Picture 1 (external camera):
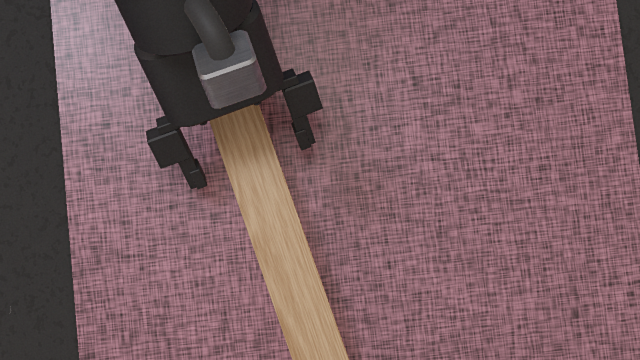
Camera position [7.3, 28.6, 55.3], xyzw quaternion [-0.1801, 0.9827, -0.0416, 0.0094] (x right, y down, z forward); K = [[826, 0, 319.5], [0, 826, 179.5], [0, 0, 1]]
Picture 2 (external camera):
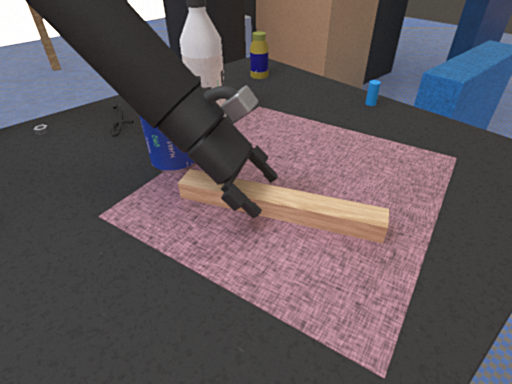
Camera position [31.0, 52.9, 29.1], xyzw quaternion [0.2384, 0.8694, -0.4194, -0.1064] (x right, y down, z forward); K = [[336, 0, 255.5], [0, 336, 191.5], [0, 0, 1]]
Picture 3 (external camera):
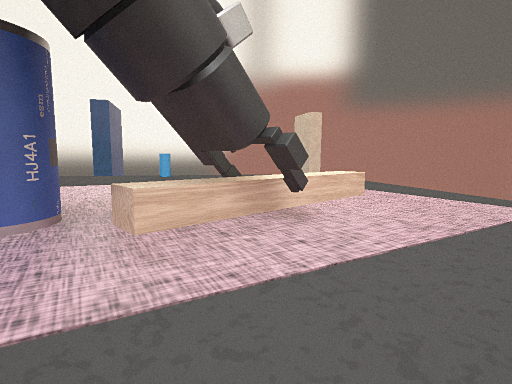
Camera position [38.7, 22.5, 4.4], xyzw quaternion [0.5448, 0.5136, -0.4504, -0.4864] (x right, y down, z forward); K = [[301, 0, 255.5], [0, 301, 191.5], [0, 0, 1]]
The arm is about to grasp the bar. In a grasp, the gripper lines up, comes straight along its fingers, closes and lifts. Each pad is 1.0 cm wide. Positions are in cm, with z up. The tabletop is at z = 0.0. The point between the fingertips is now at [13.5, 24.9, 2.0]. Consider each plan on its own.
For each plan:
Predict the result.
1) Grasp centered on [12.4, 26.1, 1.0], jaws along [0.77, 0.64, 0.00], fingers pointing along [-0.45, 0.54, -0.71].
It's held firmly, and lifts cleanly.
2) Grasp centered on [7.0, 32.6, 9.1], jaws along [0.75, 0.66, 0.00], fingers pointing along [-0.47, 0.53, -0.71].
The fingers miss it, and close on air.
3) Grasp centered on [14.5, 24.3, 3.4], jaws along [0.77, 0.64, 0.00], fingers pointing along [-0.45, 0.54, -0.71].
The fingers miss it, and close on air.
